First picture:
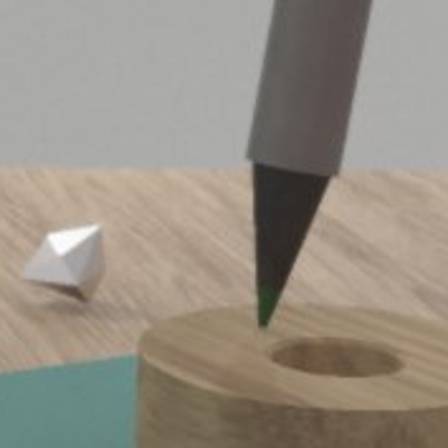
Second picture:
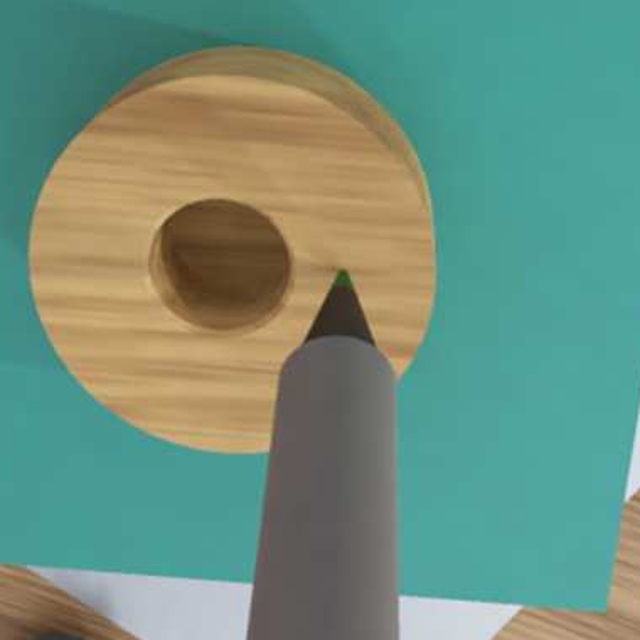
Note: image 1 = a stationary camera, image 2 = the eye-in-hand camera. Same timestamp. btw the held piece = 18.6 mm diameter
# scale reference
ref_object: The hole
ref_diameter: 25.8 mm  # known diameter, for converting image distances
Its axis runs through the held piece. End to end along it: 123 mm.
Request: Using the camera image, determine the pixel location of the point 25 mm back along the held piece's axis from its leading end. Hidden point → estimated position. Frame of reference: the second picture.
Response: (338, 356)
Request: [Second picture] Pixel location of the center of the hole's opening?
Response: (218, 267)
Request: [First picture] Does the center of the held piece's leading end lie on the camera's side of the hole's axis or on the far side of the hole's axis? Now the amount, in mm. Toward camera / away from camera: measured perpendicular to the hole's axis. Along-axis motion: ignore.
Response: 17.0 mm to the far side
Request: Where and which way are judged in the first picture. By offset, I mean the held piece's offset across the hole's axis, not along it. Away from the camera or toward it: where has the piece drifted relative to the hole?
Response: Away from it
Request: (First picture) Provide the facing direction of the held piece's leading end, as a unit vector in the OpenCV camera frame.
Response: [-0.20, 0.97, 0.13]
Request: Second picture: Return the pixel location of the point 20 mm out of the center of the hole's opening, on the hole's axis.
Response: (201, 313)
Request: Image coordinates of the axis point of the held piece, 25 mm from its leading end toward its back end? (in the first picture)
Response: (285, 203)
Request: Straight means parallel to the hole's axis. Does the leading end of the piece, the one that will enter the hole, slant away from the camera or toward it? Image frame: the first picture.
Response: toward
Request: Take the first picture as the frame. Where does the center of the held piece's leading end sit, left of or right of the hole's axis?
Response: Left
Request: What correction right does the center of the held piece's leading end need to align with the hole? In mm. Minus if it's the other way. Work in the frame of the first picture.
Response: +14.8
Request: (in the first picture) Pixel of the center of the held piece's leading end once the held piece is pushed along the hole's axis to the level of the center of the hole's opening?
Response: (262, 328)
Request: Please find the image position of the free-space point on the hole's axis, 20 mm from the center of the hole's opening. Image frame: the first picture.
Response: (344, 255)
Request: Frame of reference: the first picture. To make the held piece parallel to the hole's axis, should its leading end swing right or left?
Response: Right
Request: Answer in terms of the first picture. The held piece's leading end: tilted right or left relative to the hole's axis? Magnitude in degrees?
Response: 7 degrees left
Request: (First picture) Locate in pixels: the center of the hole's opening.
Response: (337, 356)
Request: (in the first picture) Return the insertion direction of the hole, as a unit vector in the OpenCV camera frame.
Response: [-0.10, 0.96, 0.27]
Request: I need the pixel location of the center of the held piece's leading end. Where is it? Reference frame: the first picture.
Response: (262, 326)
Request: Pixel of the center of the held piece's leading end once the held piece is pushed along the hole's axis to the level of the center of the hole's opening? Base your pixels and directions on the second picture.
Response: (343, 273)
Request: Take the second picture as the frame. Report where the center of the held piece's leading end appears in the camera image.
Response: (343, 273)
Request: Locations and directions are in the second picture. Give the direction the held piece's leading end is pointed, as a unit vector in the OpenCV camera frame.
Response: [0.00, -0.48, 0.88]
